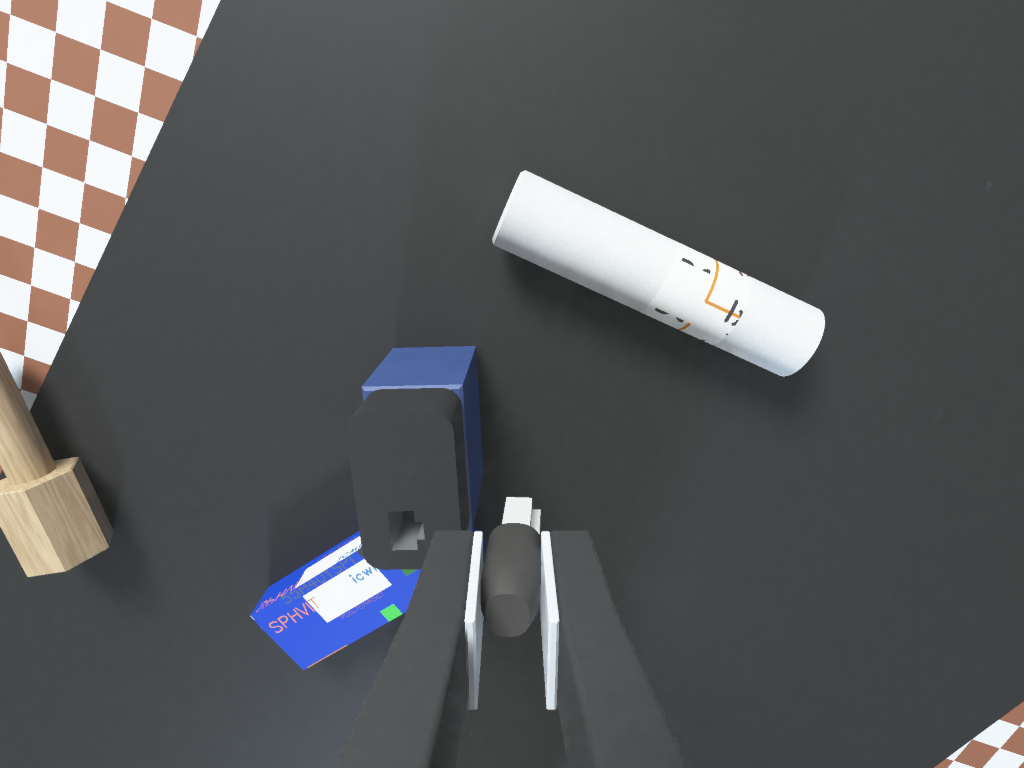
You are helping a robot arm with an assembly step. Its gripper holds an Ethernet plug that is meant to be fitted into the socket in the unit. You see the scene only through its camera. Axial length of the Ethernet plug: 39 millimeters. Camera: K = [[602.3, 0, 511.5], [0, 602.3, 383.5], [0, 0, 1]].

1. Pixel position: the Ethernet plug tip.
(519, 517)
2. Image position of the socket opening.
(402, 530)
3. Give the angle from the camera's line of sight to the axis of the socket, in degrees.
35
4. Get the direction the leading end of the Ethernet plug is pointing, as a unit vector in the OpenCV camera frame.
[0.07, -0.29, 0.95]
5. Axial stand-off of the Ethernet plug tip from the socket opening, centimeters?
0.23 cm
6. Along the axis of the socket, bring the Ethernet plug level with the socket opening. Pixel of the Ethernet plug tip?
(519, 512)
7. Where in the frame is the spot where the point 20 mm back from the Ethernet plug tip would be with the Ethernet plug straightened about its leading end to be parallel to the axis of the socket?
(517, 564)
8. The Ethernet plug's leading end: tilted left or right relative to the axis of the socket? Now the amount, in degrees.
2 deg right
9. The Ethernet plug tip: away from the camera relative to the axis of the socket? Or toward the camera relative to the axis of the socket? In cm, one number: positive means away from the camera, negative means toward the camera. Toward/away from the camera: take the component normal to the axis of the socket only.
-1.29
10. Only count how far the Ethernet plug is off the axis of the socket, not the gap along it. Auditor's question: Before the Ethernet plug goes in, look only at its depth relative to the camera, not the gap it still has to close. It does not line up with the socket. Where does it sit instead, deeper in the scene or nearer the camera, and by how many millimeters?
Nearer the camera, 12.9 mm
